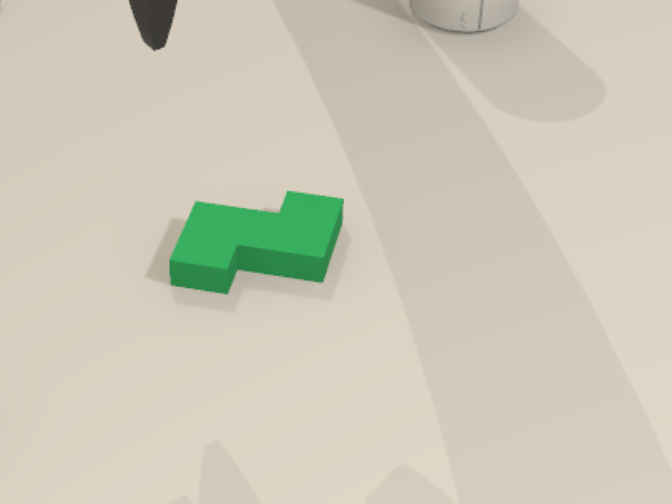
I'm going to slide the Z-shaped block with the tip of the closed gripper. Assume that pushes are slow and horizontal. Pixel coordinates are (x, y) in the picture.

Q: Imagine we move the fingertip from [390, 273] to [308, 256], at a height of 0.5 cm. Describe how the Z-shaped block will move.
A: It slides along with almost no turn.
